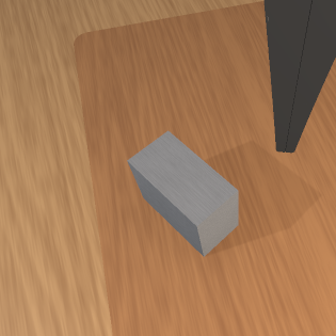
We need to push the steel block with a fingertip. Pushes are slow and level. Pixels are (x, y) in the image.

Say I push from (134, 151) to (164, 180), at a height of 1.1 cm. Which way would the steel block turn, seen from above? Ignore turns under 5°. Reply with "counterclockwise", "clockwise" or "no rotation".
no rotation
